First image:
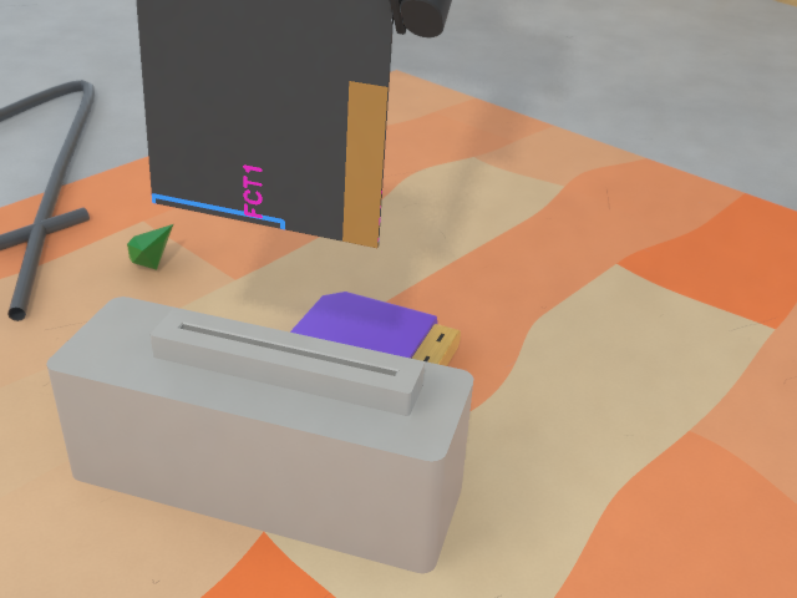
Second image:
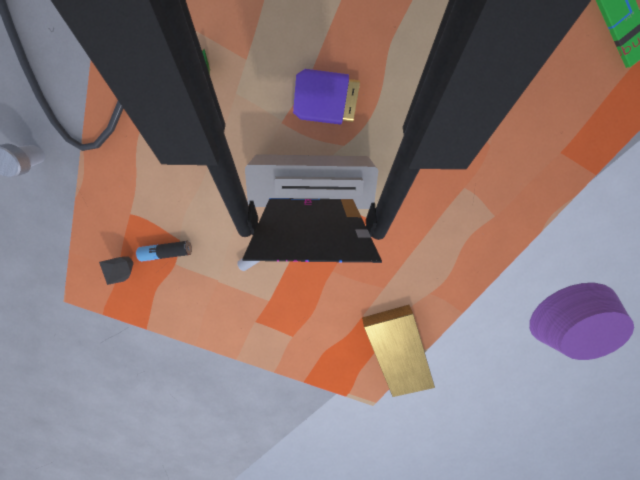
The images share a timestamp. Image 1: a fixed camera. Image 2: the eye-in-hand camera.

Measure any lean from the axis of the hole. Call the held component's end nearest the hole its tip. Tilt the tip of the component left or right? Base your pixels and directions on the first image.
Right
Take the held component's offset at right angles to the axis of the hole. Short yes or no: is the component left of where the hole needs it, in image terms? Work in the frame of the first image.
Yes
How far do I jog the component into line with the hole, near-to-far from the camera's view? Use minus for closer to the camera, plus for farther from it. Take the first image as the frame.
-4.4 mm
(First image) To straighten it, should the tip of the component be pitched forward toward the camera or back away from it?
The tip should be pitched back away from the camera.
